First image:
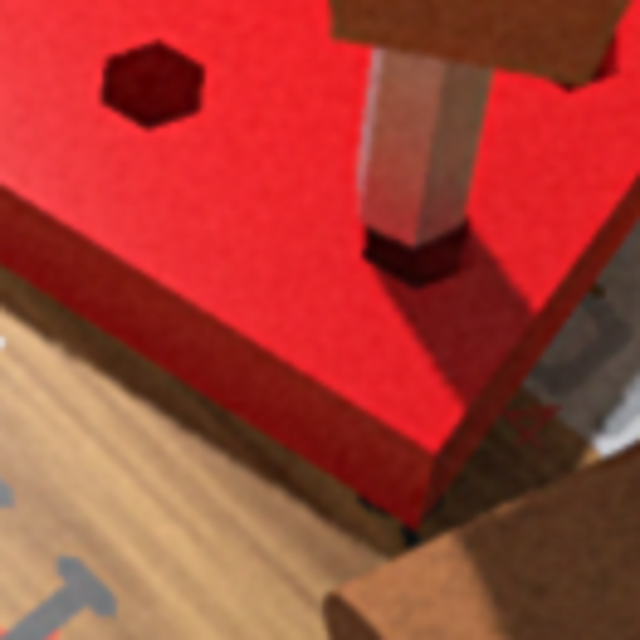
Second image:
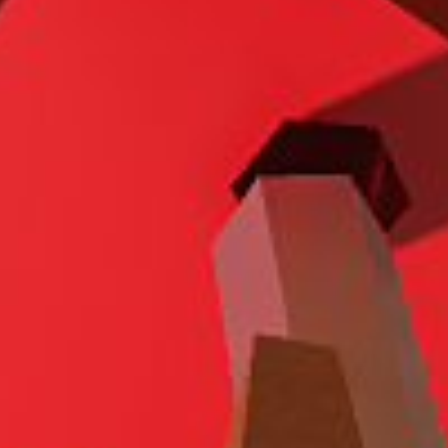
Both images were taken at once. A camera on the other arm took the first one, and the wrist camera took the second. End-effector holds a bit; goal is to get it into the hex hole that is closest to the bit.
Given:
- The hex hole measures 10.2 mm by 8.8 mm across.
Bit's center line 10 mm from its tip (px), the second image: (321, 337)
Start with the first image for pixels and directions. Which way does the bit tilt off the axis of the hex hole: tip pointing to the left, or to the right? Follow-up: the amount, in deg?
Right, 0.8 degrees
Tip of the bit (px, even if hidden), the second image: (300, 239)
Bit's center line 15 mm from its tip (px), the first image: (427, 92)
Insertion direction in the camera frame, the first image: [-0.01, 0.65, 0.76]
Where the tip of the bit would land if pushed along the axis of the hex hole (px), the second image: (295, 209)
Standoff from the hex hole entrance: 3.5 mm
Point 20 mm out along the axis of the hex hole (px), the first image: (446, 89)
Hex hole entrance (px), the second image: (321, 194)
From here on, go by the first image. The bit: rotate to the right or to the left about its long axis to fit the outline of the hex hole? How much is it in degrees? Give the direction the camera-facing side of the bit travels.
Left, 5.2 degrees
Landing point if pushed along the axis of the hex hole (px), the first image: (404, 224)
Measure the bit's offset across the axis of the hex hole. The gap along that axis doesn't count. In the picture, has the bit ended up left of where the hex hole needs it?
Yes
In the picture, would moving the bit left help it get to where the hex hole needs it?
No
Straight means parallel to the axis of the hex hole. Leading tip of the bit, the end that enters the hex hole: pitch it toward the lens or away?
Toward the lens
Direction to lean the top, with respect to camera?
Away from the camera.
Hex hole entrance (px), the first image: (417, 239)
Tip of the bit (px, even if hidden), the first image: (409, 200)
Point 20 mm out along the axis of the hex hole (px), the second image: (355, 385)
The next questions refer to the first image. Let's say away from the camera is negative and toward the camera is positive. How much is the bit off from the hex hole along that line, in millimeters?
-1.2 mm
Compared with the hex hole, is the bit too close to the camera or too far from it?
Too far
